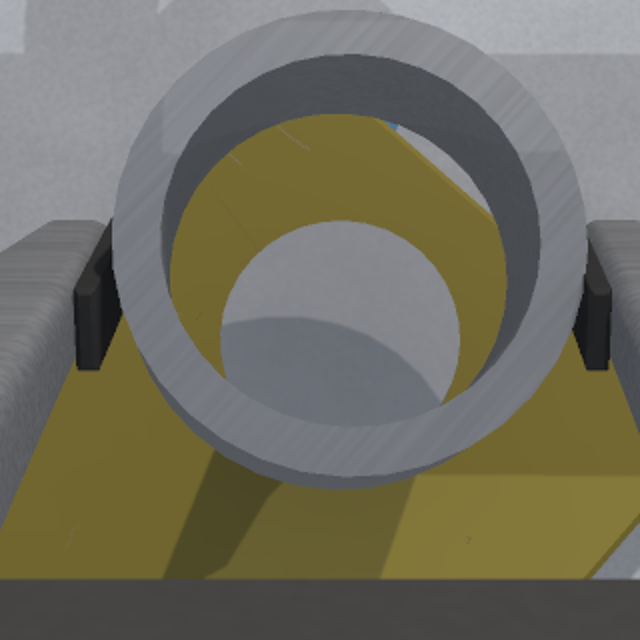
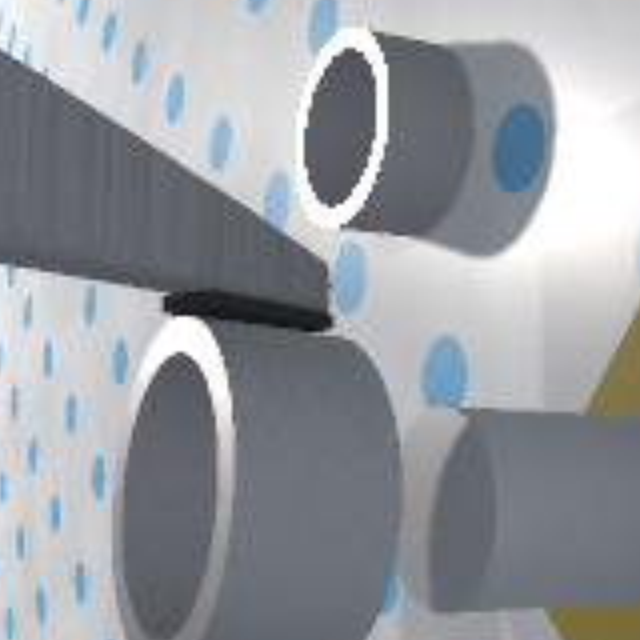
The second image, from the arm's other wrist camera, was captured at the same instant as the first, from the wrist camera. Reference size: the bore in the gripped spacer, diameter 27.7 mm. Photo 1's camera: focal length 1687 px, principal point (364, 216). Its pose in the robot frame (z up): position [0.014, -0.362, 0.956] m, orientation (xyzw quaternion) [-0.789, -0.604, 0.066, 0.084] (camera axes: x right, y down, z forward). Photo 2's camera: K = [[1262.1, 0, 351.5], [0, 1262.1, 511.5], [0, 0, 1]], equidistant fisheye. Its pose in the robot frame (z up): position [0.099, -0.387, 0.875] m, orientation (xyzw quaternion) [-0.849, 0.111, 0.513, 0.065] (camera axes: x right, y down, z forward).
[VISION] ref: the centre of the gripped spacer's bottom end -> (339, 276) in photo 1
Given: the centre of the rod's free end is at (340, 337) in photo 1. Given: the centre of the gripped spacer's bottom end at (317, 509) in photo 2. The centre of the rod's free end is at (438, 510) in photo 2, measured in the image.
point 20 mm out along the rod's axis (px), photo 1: (336, 301)
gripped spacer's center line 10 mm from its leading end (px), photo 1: (346, 252)
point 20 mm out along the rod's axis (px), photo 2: (258, 510)
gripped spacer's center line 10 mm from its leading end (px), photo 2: (224, 501)
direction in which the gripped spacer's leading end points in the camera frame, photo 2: [0.89, 0.07, 0.46]
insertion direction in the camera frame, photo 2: [0.89, 0.00, 0.46]
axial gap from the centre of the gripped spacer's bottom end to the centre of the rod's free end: 12 mm
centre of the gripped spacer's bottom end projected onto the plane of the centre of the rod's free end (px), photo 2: (421, 508)
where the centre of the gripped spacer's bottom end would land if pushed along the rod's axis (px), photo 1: (341, 300)
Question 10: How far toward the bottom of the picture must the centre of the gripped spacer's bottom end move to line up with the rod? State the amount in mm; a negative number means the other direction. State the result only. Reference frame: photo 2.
0
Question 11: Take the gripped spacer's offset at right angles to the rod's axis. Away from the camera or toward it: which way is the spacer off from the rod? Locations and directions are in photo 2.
away
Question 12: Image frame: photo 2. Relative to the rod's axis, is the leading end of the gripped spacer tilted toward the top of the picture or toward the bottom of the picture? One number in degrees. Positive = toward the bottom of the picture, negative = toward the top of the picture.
+4
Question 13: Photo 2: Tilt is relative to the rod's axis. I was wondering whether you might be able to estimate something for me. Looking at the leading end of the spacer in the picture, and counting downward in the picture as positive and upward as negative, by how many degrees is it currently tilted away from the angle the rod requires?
+4°
